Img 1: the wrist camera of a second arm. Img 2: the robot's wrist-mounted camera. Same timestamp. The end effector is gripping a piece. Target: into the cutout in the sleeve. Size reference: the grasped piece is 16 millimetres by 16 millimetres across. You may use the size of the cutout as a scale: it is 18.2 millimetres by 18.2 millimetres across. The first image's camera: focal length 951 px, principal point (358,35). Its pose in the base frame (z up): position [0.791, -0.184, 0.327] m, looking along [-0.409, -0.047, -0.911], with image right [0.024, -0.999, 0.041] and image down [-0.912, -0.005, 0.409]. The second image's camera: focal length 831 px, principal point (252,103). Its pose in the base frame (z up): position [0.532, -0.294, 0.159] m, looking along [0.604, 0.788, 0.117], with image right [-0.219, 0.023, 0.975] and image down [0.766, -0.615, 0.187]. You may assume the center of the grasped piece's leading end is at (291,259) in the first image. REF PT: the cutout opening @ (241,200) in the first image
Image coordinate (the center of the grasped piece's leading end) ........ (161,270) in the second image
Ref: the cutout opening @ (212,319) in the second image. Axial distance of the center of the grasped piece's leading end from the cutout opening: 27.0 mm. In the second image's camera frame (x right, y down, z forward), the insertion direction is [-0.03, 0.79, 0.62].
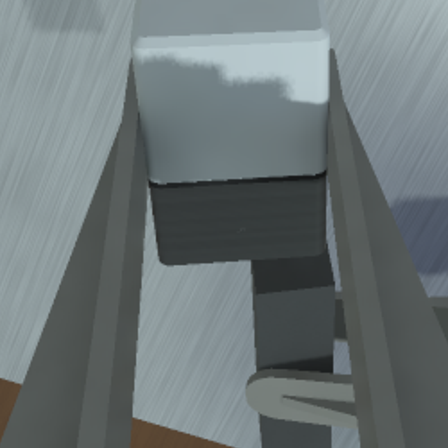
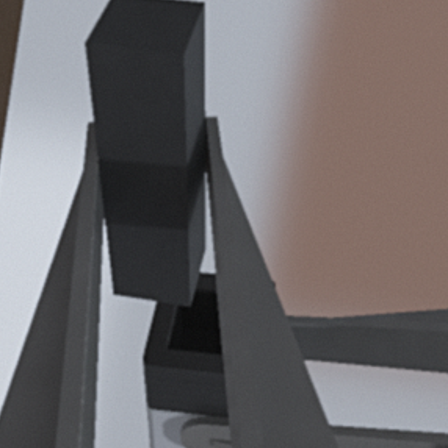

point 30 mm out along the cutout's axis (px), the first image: (247,309)
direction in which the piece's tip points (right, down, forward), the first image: [0.03, -0.82, -0.57]
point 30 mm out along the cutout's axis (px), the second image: (212,232)
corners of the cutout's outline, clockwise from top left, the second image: (180,286), (254,293), (245,356), (167,348)
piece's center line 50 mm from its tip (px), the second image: (150,78)
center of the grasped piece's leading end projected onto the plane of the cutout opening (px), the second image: (165,348)
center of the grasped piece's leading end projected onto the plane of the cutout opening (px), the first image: (290,162)
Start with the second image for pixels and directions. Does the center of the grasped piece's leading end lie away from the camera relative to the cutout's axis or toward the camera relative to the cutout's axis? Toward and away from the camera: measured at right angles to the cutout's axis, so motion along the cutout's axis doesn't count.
toward
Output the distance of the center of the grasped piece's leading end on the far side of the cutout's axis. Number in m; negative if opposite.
-0.007
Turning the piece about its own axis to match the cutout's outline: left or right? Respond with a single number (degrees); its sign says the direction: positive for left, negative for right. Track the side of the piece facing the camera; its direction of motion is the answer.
-3
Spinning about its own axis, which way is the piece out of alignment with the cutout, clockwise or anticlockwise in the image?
It's out clockwise.
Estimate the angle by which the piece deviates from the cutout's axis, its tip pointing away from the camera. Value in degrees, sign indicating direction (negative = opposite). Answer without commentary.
0
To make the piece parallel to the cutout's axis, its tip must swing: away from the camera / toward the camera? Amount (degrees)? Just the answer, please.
0°
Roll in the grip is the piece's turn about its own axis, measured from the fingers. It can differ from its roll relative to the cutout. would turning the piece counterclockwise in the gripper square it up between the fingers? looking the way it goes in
yes
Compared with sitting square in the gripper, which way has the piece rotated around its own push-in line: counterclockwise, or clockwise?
It has rotated clockwise, by 15 degrees.
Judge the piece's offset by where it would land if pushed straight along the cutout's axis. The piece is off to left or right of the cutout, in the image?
Left
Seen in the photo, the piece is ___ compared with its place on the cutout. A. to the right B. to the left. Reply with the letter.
B
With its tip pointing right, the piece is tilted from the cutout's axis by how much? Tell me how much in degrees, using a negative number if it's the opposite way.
0
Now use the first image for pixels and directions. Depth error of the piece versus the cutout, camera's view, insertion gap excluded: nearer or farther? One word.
farther
